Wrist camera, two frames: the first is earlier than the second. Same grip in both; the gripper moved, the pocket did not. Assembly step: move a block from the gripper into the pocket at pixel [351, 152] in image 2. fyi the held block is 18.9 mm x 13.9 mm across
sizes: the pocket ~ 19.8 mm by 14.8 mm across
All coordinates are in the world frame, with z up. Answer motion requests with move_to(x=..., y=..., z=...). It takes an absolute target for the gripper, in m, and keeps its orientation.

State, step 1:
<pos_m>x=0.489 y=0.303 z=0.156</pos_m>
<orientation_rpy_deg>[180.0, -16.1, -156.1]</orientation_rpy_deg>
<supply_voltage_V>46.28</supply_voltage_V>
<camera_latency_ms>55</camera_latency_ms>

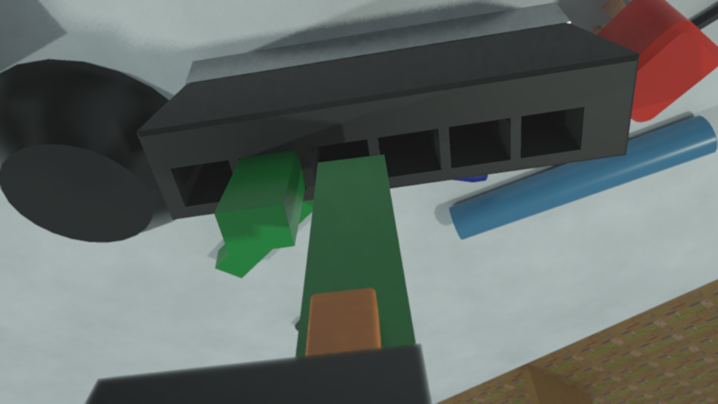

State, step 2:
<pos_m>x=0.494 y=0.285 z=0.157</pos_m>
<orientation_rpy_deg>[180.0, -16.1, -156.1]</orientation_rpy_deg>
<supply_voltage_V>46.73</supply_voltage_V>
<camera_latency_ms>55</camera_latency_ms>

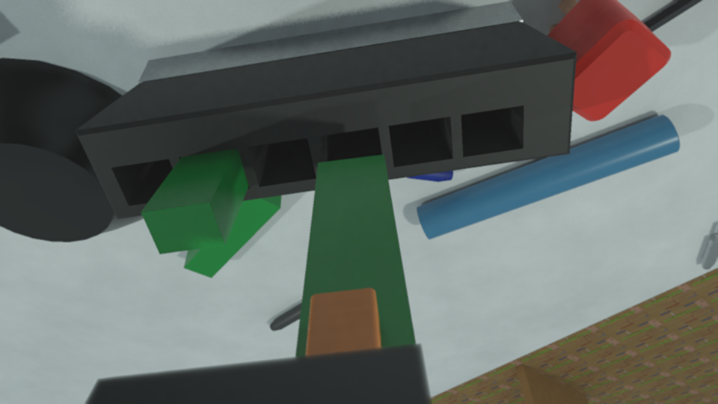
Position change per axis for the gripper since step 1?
x=0.005 y=-0.018 z=0.001
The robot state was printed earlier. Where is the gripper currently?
x=0.494 y=0.285 z=0.157
